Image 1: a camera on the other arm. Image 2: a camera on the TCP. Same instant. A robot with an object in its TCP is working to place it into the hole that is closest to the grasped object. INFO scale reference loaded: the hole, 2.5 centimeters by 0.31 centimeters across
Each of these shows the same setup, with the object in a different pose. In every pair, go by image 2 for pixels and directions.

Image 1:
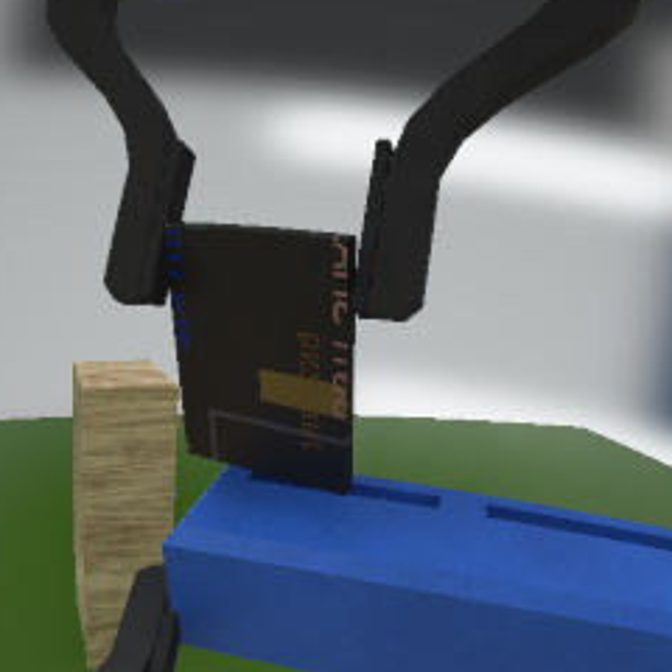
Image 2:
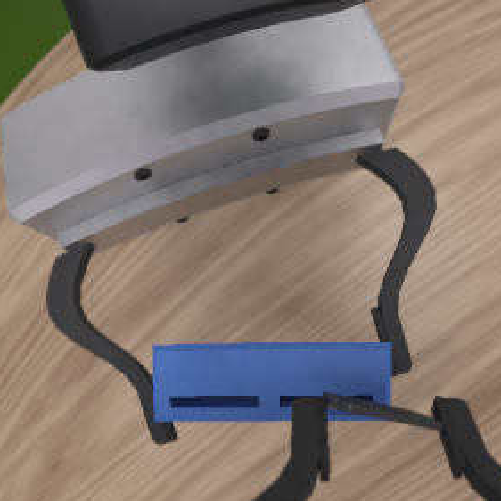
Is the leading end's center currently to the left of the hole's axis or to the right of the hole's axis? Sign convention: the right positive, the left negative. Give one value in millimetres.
11

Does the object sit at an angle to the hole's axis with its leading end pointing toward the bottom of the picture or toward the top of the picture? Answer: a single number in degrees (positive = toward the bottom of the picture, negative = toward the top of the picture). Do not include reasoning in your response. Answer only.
3

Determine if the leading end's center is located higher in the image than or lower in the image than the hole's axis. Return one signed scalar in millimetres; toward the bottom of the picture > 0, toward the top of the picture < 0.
1

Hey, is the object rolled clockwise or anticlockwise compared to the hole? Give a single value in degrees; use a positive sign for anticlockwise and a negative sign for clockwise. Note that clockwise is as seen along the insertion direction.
-12
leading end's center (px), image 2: (366, 404)

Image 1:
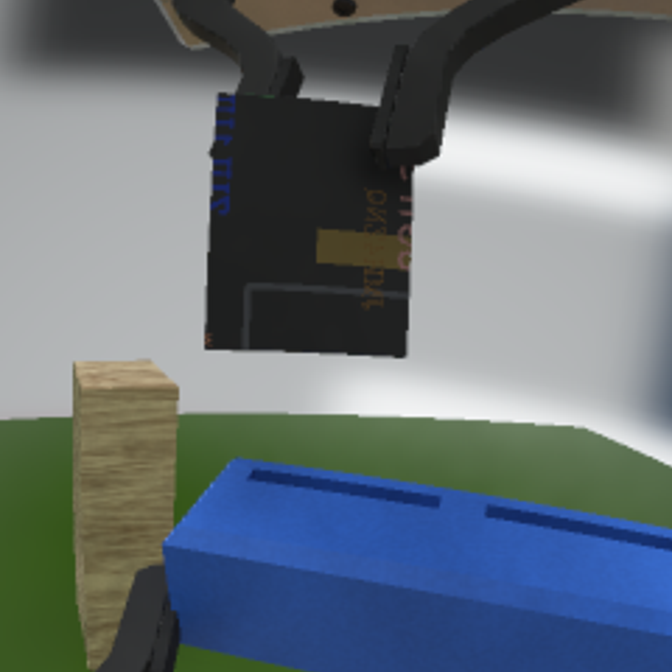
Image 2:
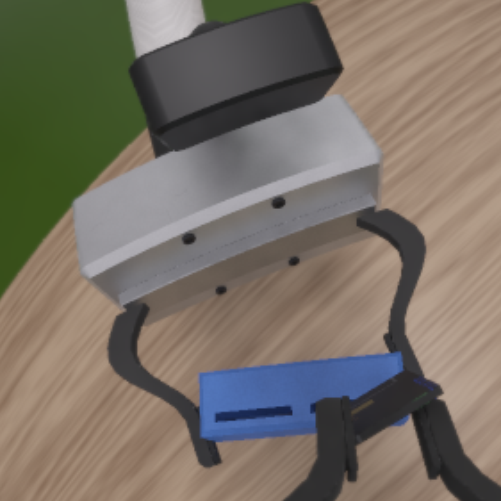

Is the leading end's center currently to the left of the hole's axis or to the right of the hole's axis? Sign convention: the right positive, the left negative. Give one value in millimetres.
5

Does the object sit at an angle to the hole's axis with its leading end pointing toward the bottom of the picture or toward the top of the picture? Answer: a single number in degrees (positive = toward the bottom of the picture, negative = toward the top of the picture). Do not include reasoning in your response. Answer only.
-21

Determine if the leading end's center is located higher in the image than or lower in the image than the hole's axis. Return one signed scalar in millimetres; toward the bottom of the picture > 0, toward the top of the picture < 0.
1

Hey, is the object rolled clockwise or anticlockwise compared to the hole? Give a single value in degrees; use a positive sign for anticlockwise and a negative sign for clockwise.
26
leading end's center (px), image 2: (369, 395)

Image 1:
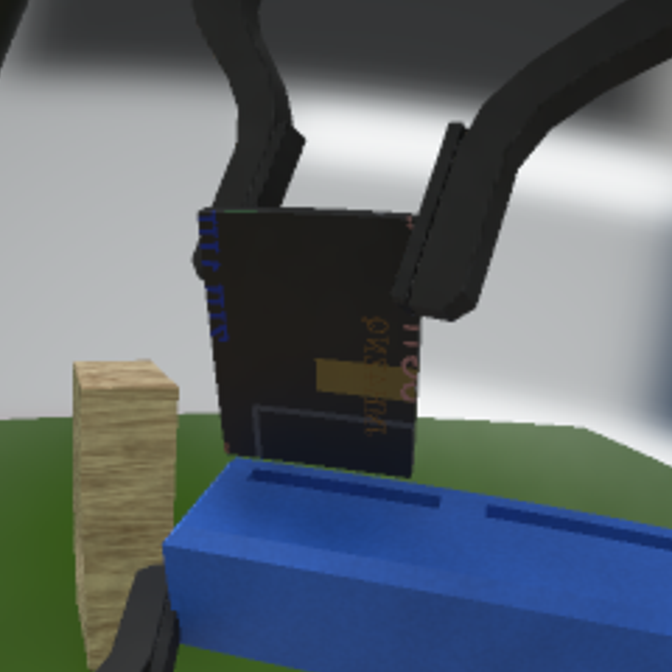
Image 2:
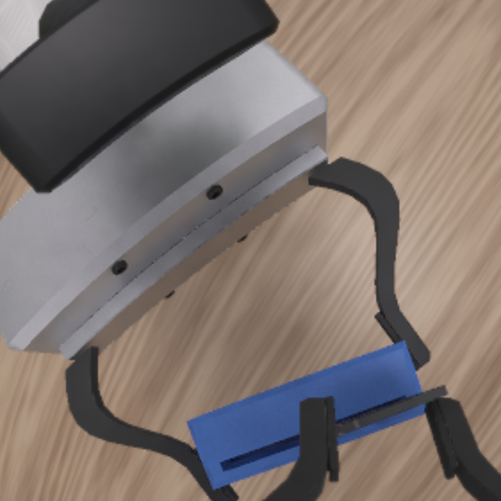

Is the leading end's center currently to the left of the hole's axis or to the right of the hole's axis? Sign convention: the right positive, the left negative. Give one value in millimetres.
3

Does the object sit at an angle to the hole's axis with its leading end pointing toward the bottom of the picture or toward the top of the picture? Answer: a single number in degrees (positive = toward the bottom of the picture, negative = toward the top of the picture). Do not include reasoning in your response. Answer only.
7

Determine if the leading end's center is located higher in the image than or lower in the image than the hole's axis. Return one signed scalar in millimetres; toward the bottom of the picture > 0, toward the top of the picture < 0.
-1

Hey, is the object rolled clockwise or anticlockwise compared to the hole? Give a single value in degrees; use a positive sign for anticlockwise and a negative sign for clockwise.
1
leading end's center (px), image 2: (378, 412)

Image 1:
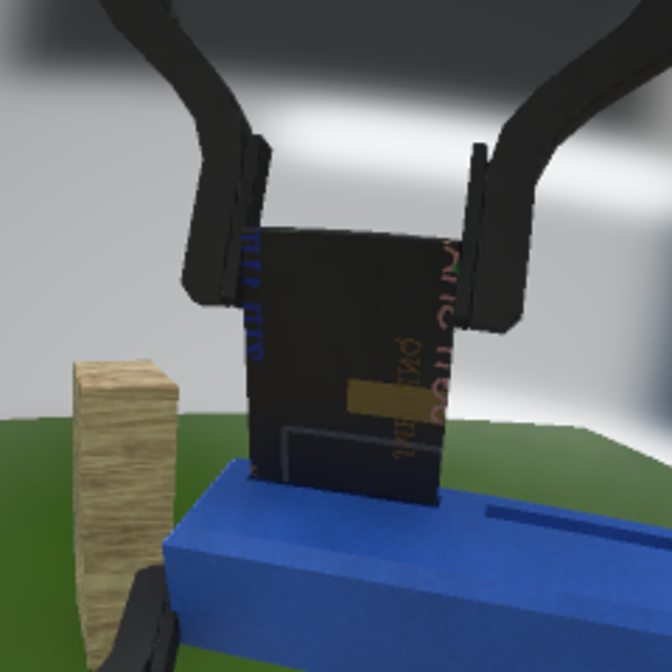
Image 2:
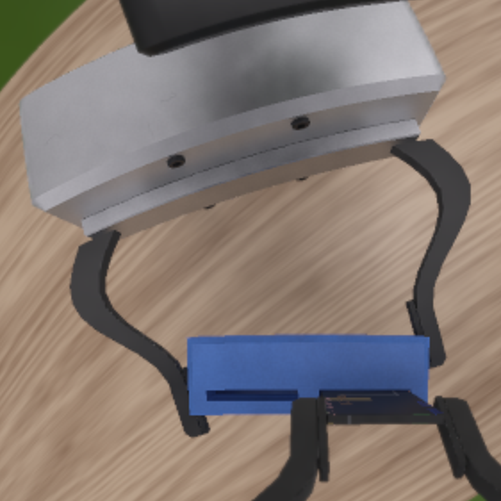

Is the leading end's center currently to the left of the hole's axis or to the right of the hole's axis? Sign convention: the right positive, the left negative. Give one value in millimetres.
0

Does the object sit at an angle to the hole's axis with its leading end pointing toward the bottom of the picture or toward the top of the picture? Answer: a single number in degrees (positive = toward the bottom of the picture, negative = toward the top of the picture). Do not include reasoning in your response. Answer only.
0

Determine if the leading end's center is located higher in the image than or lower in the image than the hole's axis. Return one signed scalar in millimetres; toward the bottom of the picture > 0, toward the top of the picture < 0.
0

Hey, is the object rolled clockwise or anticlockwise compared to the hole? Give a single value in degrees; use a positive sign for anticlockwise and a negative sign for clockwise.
0
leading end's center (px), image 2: (365, 395)
